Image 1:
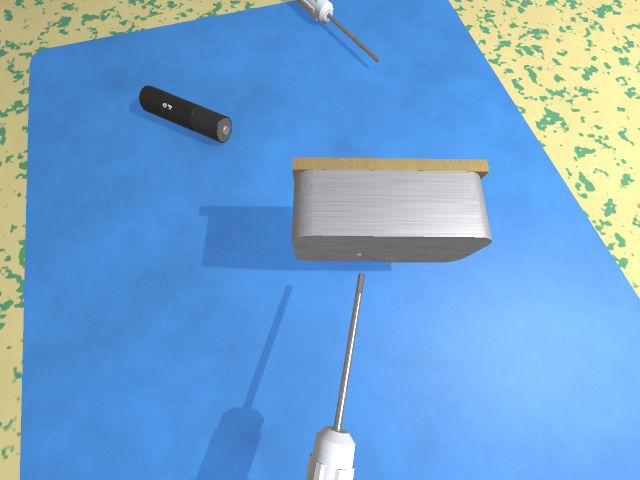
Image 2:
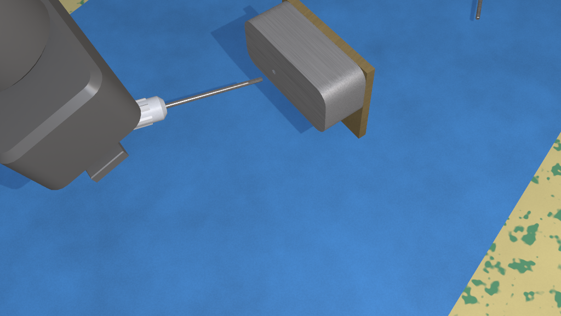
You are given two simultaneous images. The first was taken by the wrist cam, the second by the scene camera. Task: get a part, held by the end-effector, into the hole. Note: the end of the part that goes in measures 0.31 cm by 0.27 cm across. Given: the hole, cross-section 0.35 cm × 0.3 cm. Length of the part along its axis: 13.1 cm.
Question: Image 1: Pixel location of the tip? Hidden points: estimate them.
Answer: (361, 273)
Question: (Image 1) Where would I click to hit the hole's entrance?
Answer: (360, 254)
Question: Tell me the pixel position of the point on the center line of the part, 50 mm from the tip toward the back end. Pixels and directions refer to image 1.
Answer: (343, 387)
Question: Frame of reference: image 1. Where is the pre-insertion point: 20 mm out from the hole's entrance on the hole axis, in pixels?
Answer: (361, 295)
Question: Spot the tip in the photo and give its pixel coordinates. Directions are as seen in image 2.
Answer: (262, 79)
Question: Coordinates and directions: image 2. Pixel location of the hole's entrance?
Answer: (273, 71)
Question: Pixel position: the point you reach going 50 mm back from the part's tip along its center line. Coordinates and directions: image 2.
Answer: (187, 99)
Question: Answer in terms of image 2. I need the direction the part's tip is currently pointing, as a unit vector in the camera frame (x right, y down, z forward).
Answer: [0.91, -0.30, 0.29]
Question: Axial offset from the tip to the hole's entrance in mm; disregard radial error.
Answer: 10 mm
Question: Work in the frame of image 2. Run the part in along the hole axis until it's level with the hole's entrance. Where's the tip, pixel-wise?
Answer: (274, 72)
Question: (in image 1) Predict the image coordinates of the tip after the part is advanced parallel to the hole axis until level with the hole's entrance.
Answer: (361, 254)
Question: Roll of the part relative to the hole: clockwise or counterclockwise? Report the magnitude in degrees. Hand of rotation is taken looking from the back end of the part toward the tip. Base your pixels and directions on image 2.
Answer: Unclear from this view: probably between 35° clockwise and 14° counterclockwise. I'd look again from closer, or from another side.
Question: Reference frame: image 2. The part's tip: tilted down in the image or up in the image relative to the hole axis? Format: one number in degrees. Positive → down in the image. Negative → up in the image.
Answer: 13
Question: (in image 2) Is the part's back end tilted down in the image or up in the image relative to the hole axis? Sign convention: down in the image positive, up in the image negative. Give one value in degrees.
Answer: -13
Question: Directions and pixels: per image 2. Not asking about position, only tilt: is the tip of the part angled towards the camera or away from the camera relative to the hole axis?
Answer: Towards
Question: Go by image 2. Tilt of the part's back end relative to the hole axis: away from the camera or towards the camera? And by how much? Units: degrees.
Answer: Away, 2°
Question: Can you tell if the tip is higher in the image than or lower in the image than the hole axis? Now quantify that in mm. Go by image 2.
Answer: 0 mm
